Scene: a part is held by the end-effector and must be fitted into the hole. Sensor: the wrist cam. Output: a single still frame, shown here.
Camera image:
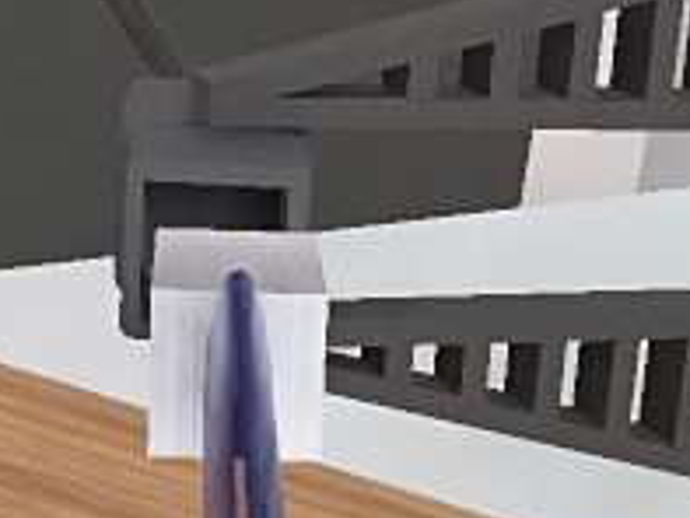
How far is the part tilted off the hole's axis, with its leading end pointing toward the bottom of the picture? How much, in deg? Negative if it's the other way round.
0
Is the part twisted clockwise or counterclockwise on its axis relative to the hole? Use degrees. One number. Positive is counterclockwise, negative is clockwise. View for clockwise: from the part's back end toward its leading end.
1
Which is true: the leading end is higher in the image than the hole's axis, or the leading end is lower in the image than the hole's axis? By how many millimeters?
0.4 mm higher
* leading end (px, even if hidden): (233, 305)
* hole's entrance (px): (213, 255)
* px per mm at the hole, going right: 9.8
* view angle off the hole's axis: 14°
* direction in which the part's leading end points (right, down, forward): [-0.04, -0.37, 0.93]
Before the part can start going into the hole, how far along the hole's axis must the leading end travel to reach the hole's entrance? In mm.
Unclear when looking along the axis: roughly 9 to 31 mm. A look from the side would settle it.
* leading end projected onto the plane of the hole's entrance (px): (231, 251)
